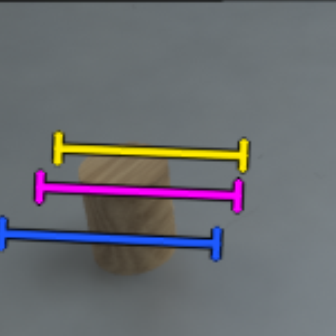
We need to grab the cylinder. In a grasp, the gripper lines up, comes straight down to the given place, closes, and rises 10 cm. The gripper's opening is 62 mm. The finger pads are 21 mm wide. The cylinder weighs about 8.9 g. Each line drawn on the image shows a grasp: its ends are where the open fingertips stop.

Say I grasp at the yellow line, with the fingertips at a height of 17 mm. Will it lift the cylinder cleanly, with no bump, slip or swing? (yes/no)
no
